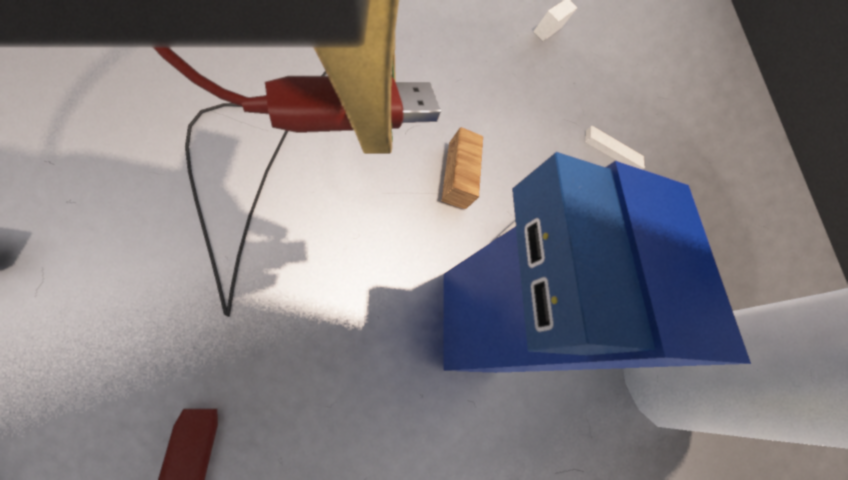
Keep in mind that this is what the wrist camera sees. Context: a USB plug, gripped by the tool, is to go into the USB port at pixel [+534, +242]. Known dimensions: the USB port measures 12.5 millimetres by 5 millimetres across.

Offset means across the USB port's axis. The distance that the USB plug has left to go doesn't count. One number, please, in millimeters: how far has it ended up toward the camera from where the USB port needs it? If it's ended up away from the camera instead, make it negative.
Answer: -21.7 mm
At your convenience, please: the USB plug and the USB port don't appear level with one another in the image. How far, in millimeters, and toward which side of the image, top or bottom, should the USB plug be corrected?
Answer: Toward the bottom, 32.6 mm
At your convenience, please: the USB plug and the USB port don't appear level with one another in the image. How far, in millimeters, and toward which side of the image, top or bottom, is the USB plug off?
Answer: Toward the top, 32.6 mm
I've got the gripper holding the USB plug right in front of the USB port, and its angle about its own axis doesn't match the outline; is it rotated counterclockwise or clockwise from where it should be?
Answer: It's rotated 3° counterclockwise from where it should be.
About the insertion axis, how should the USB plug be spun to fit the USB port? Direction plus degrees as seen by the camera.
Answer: CW 3°
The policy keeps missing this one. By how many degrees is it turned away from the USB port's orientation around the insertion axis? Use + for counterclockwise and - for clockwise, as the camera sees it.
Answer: 3°
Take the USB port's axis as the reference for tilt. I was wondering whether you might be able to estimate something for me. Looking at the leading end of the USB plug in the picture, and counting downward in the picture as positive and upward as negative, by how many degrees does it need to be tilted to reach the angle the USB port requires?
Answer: +18°
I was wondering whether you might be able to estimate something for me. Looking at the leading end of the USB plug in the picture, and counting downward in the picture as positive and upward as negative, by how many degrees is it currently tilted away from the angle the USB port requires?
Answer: -18°
